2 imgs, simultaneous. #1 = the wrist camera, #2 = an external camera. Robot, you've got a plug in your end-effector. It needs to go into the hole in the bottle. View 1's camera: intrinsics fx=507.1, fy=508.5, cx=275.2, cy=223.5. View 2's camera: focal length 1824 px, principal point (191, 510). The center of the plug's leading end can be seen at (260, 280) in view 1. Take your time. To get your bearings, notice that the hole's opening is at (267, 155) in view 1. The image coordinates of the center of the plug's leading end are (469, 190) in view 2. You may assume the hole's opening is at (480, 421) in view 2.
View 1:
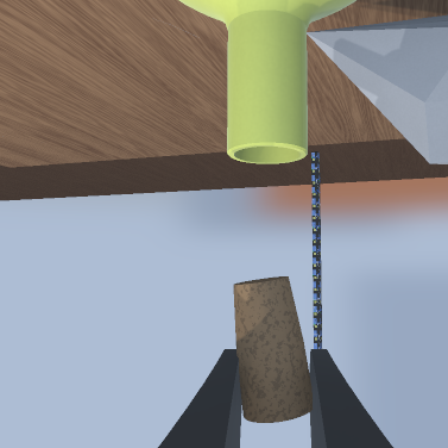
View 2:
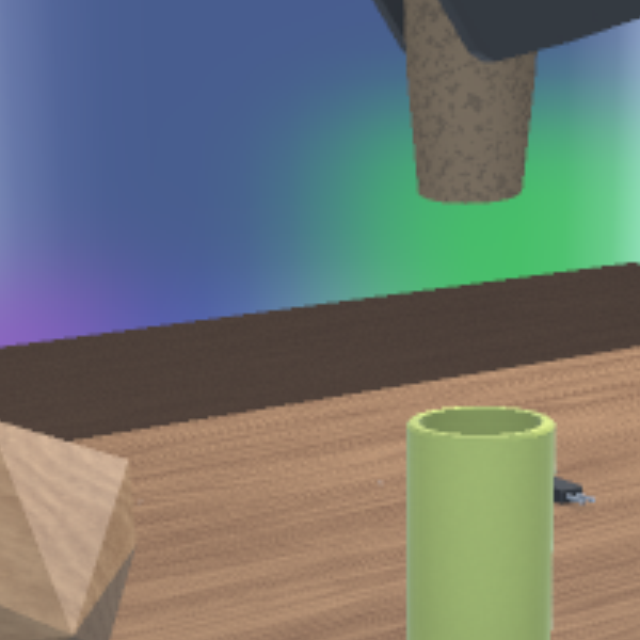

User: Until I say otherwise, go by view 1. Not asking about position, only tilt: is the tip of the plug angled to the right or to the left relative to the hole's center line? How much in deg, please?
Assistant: Left, 8°

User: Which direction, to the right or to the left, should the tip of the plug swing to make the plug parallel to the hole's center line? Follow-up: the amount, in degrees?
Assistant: Right, 8°

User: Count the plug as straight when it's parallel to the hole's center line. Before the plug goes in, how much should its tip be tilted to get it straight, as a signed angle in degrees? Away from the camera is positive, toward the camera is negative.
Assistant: +3°

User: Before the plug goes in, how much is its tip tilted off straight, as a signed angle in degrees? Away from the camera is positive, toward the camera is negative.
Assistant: -3°
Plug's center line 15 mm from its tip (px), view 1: (271, 354)
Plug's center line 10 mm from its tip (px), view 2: (470, 99)
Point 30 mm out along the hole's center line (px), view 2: (482, 151)
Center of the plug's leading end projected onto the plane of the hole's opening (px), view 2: (468, 419)
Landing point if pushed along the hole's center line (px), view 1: (260, 156)
